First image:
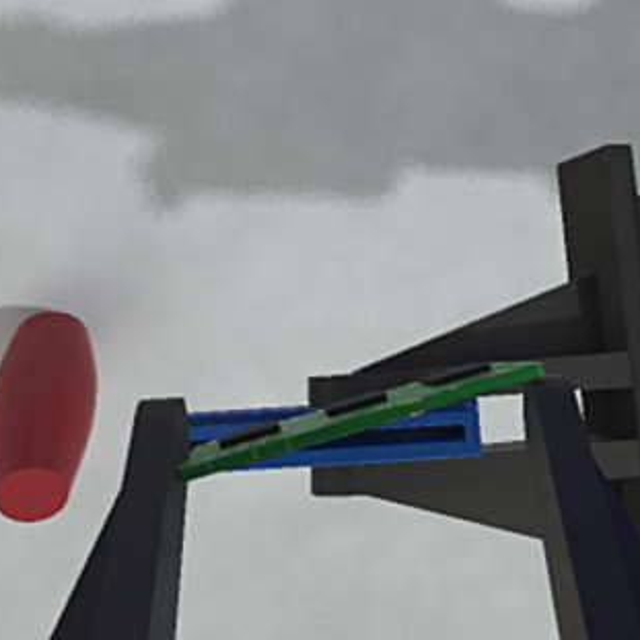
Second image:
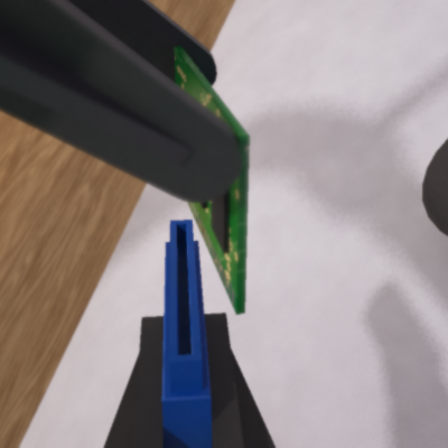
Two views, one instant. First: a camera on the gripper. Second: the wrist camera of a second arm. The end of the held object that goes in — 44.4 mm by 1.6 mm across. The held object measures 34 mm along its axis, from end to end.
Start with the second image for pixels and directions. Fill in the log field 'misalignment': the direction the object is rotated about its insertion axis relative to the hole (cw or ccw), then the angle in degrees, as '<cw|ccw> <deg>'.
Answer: ccw 12
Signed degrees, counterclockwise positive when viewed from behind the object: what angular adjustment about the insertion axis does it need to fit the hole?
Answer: -12
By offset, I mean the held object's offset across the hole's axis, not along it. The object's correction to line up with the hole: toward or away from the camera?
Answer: Away
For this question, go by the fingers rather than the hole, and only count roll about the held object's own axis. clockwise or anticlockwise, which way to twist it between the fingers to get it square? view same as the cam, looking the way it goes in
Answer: clockwise
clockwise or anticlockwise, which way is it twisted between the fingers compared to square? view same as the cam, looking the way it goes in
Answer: anticlockwise
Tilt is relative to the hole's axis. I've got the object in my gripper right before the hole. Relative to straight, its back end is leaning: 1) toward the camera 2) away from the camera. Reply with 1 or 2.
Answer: 1
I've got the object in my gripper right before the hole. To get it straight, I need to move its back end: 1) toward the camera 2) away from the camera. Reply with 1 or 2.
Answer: 2
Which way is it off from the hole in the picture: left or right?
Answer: Right
